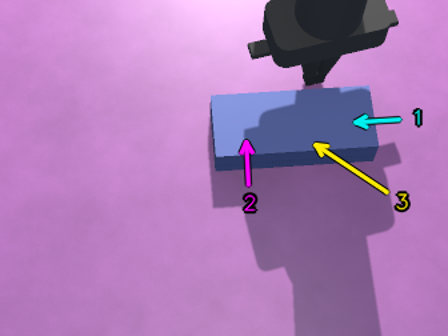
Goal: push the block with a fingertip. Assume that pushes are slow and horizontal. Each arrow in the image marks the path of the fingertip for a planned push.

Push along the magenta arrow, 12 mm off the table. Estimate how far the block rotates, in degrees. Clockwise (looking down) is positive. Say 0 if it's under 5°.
18
